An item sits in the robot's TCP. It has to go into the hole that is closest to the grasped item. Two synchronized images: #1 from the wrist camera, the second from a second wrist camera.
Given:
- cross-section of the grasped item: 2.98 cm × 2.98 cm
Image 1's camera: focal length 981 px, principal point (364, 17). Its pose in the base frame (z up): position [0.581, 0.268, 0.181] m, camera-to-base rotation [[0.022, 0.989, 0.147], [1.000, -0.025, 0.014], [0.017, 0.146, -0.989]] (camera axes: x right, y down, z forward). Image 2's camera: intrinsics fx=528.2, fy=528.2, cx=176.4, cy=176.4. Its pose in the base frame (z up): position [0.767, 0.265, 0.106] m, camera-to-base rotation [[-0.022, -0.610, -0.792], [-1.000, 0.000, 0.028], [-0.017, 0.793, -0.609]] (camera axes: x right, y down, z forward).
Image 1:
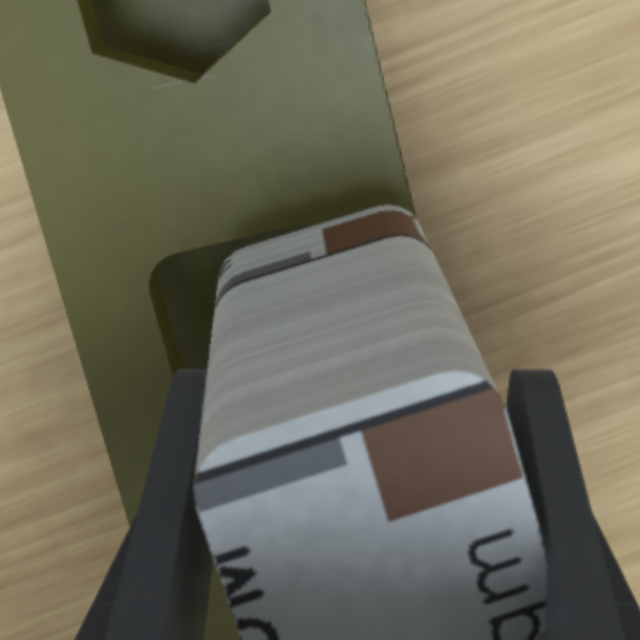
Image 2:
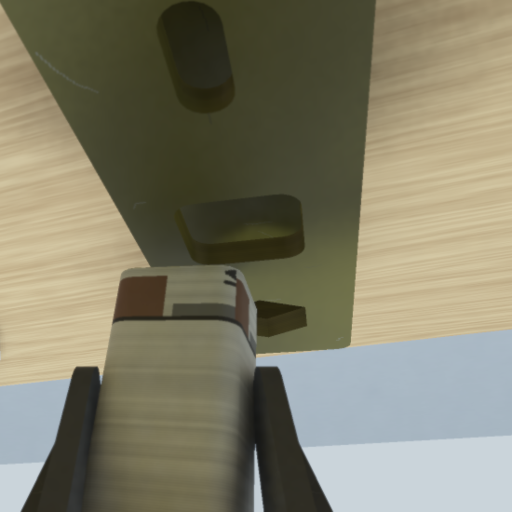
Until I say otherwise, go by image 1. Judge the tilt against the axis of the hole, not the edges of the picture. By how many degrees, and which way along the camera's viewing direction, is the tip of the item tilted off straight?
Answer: 2° away from the camera
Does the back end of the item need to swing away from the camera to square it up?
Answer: Yes
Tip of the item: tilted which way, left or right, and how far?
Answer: 5° to the left
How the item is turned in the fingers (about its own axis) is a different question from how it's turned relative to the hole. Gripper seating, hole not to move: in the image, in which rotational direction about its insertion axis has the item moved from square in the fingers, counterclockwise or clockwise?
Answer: Counterclockwise
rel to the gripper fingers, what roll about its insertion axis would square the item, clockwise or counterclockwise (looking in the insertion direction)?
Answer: clockwise
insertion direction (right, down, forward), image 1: [-0.02, -0.15, 0.99]
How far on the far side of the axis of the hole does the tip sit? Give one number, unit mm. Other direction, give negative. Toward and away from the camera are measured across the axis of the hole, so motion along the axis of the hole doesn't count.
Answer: -8.9
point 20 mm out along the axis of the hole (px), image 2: (246, 307)
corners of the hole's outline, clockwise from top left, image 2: (169, 206), (300, 191), (305, 256), (194, 266)
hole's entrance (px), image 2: (241, 233)
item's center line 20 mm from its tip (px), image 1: (352, 392)
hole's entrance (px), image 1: (260, 329)
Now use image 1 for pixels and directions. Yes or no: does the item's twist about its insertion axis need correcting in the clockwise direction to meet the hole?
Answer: Yes
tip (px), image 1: (340, 322)
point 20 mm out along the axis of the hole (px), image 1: (247, 396)
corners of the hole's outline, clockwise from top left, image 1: (140, 261), (332, 217), (376, 396), (190, 438)
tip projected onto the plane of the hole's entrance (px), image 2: (191, 247)
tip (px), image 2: (191, 293)
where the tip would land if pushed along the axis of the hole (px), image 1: (340, 283)
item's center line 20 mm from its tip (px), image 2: (183, 375)
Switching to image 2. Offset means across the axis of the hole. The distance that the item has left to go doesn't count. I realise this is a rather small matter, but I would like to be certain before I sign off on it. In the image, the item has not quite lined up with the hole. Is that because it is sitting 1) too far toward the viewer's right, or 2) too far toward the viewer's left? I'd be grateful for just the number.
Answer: 2
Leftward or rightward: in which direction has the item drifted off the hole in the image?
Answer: Leftward
